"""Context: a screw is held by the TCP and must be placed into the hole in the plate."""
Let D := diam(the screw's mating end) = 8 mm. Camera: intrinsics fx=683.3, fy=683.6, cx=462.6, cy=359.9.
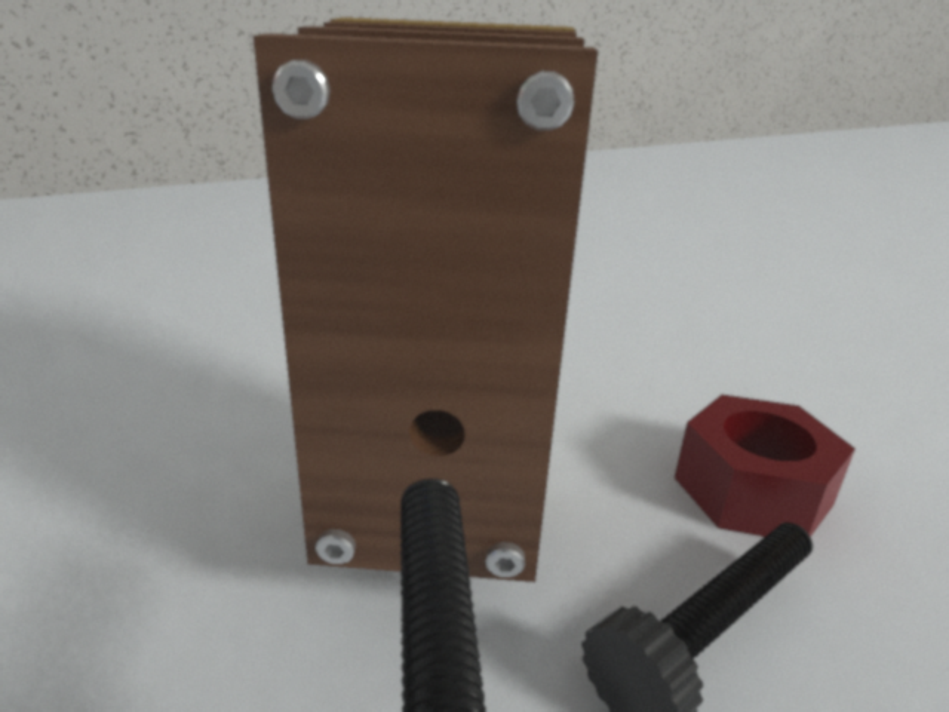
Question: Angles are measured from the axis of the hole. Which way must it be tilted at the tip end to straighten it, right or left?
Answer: right

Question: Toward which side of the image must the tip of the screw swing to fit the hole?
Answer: Right

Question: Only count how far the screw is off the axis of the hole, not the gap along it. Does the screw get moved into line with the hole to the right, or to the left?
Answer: left

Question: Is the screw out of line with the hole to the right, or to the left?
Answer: right

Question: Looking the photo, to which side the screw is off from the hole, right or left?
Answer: Right
